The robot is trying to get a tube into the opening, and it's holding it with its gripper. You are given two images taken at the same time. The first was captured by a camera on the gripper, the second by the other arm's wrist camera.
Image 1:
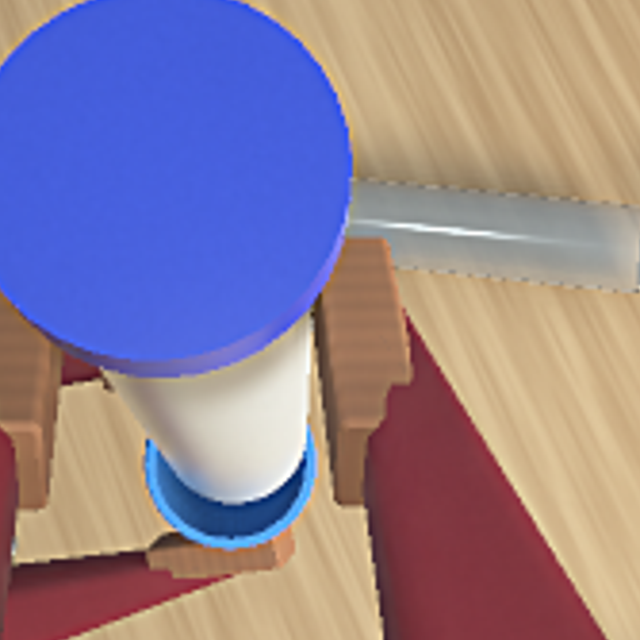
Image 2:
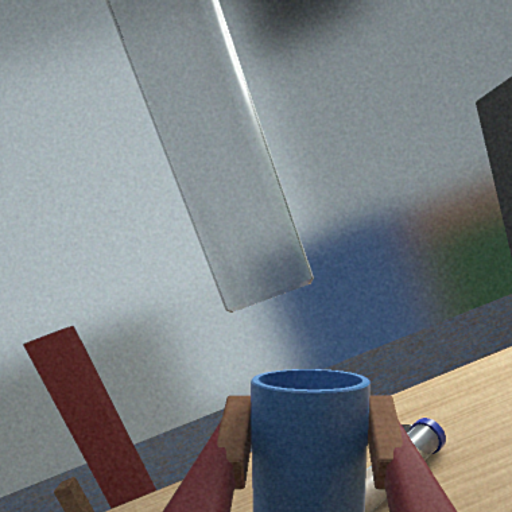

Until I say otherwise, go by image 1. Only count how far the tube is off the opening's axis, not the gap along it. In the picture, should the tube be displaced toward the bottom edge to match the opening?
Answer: Yes
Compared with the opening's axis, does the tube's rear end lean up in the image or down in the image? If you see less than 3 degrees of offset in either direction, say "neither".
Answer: Up
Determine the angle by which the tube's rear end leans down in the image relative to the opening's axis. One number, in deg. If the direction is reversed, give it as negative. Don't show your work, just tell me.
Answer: -20
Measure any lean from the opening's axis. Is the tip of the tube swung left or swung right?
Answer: It's swung right.
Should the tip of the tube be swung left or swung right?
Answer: It should be swung left.
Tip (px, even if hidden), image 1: (234,429)
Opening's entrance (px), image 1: (230,464)
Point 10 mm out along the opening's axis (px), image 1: (232,478)
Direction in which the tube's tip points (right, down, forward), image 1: [0.07, 0.25, 0.96]
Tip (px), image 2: (271,298)
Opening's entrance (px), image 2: (310,378)
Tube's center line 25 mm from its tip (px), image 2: (233,195)
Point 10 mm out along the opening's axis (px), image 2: (310,338)
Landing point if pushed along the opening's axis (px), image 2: (271,376)
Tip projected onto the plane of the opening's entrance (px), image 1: (230,405)
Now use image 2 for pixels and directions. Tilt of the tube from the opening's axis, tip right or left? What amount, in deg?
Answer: 20 degrees right
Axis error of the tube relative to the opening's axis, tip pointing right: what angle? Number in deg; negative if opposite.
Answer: 20
